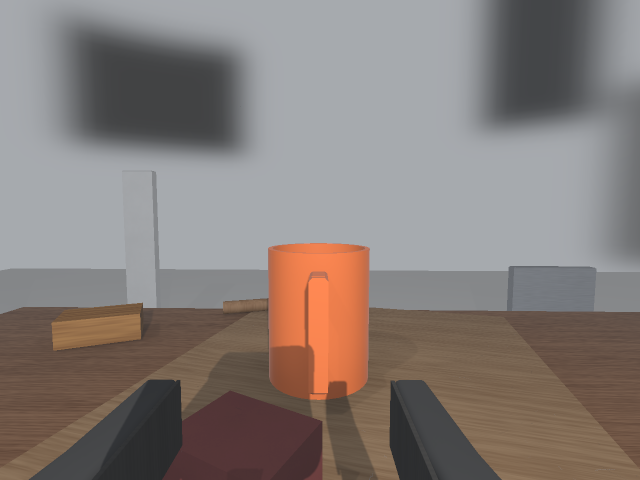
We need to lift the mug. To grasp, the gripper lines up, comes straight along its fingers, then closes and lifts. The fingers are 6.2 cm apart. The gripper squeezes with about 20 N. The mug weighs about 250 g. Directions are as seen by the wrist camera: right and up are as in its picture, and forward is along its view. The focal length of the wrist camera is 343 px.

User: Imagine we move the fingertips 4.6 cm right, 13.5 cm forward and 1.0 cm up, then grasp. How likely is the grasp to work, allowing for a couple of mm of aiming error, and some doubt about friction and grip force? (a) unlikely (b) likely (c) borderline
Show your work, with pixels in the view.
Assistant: Open fingertips: [326, 299] and [416, 299]
Their height above the table: 7.2 cm
Way in: a finger hits the mug at [325, 327].
Answer: a
